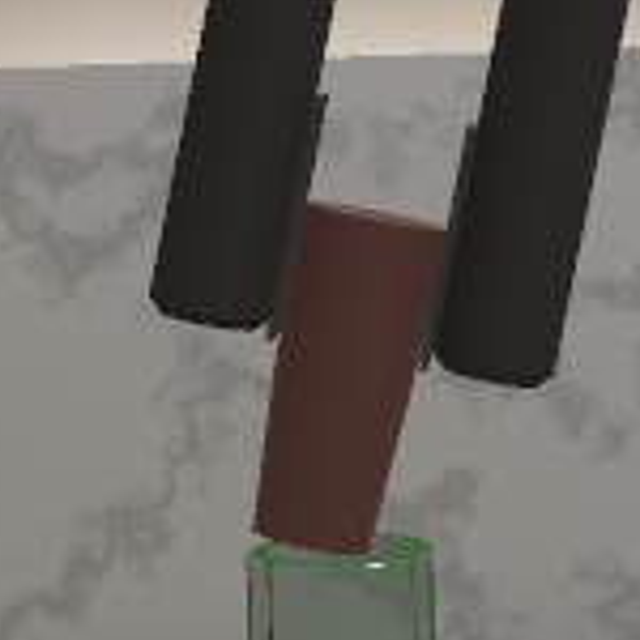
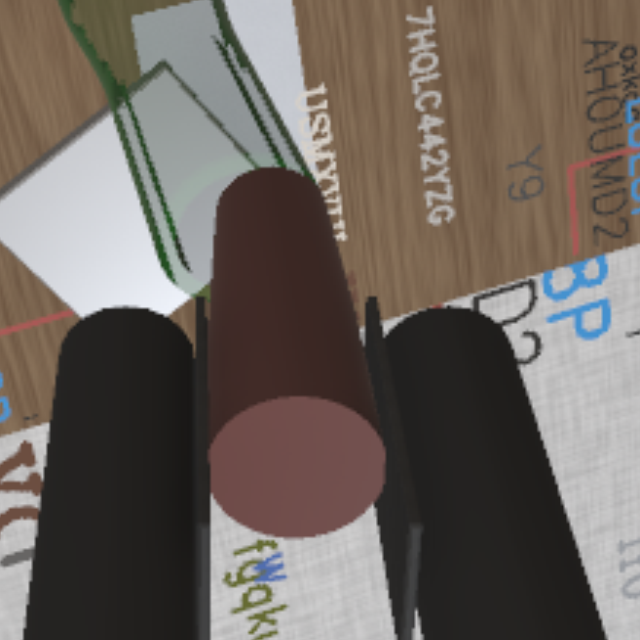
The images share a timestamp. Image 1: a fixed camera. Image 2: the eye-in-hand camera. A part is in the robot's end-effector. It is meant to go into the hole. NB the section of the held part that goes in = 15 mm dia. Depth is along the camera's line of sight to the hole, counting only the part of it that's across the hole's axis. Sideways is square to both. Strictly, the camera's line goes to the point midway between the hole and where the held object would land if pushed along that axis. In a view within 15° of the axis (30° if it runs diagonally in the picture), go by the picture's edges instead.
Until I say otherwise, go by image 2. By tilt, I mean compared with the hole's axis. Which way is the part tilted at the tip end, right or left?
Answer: Right

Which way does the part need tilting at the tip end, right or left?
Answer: Left

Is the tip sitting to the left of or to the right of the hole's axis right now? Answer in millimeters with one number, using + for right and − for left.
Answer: 3.8

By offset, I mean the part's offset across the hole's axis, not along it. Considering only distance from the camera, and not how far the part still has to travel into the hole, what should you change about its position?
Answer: Move it farther from the camera

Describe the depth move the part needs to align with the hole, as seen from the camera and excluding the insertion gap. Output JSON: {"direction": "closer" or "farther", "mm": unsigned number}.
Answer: {"direction": "farther", "mm": 1.6}
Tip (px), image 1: [310, 539]
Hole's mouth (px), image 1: [339, 548]
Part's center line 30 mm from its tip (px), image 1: [365, 264]
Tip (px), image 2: [271, 214]
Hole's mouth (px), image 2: [242, 231]
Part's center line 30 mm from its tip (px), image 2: [291, 421]
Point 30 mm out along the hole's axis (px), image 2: [326, 427]
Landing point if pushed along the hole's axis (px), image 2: [267, 206]
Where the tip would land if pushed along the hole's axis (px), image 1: [311, 554]

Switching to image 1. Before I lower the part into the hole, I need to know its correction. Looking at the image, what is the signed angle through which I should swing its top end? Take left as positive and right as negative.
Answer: 13°

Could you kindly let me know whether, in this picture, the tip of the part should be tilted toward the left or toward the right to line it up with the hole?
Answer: The tip should be tilted toward the right.

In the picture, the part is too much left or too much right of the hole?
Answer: Too much left

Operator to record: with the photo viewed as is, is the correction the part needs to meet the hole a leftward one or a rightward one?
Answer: Rightward

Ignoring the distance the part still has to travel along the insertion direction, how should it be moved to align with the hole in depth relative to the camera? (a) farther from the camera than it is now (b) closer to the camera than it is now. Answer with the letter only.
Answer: a
